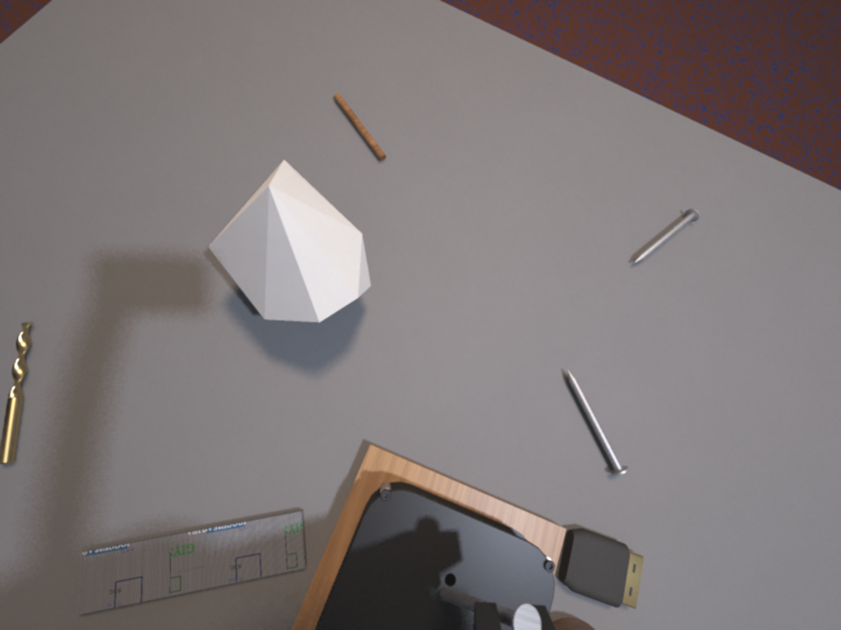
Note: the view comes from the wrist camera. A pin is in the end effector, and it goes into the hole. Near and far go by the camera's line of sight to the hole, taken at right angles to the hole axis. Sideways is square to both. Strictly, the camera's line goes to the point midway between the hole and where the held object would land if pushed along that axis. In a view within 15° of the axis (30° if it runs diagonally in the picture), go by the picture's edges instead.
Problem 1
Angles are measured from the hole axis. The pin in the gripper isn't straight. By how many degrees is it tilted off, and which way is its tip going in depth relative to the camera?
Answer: 4°, tip away from the camera

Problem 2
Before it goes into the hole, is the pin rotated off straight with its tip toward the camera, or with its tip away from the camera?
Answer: It's rotated with its tip away from the camera.

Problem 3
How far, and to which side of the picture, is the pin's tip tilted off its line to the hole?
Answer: 21° to the left

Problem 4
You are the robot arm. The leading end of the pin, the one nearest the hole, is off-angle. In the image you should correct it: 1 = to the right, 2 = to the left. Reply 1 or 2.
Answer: 1

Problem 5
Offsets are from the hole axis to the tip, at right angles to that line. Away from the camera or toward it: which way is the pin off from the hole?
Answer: away

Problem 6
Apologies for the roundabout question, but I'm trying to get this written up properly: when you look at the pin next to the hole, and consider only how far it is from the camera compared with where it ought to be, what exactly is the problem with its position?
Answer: It's too far from the camera

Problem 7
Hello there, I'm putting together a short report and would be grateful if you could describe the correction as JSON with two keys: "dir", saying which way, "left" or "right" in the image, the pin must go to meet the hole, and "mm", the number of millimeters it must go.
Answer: {"dir": "right", "mm": 6.2}
